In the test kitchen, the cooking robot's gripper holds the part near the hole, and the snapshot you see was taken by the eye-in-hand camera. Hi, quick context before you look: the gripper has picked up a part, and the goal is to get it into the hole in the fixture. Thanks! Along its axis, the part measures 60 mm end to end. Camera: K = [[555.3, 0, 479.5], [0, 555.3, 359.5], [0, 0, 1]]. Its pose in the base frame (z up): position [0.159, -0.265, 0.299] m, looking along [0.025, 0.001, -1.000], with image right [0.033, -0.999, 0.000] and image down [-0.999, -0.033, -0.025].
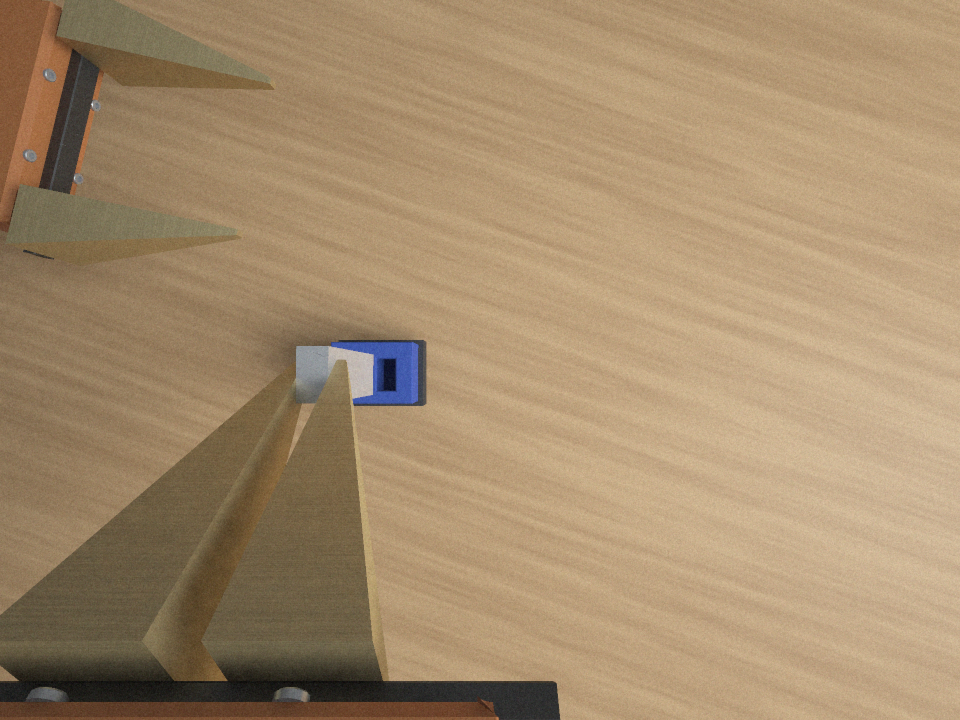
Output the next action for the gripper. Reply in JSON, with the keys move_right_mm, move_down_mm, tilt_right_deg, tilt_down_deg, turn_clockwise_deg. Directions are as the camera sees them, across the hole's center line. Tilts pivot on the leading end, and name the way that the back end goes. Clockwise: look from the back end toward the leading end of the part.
{"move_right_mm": -0.2, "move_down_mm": 0.1, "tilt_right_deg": 0, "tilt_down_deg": 0, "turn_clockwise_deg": 0}
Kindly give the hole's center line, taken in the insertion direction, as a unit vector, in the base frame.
[0.00, 0.00, -1.00]
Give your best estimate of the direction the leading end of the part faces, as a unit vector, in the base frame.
[0.00, 0.00, -1.00]
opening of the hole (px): [385, 374]
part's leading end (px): [361, 374]
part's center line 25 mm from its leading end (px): [345, 374]
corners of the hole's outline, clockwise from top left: [376, 358], [395, 358], [395, 391], [376, 391]
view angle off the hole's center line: 10 degrees
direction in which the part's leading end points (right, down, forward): [0.00, 0.03, 1.00]
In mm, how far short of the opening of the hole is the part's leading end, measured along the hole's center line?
Unclear when looking along the axis: roughly 34 to 61 mm. A look from the side would help.
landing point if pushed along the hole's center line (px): [386, 374]
